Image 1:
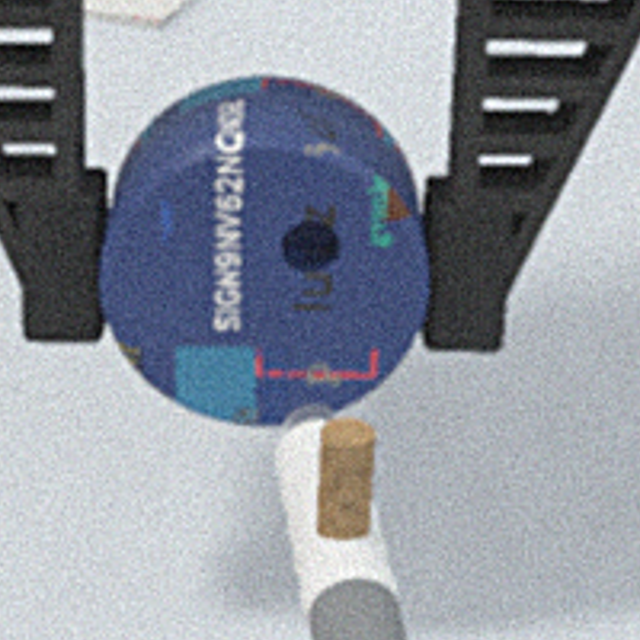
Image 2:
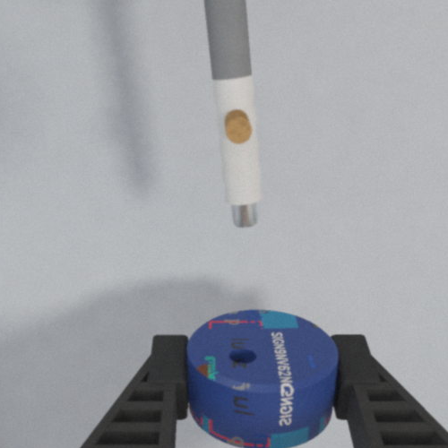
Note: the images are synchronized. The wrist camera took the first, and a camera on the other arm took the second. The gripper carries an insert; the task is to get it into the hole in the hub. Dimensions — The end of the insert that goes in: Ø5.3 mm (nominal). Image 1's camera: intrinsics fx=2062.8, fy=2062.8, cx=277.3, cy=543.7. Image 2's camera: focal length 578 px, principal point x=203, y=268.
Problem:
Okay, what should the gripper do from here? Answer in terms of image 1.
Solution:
Swing the insert's tail end 6° left, pivoting on its leading end. Shift the insert 3.0 mm to the near side. Then guide it straight in.
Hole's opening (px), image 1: x=310, y=248
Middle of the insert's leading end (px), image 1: x=310, y=425
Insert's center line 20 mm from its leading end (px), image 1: x=339, y=552
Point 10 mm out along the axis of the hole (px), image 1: x=311, y=295
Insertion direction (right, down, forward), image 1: [0.00, -0.57, 0.82]
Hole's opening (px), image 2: x=242, y=355
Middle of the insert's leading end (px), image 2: x=245, y=223
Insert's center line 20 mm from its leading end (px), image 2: x=236, y=123
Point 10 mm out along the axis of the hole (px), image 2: x=243, y=315
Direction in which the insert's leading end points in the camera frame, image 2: [0.12, 0.91, 0.41]
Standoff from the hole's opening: 29.4 mm
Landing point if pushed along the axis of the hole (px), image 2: x=242, y=347
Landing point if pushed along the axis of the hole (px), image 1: x=307, y=275
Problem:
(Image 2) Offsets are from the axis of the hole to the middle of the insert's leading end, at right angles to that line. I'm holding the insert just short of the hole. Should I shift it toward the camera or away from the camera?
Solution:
I should shift it toward the camera.
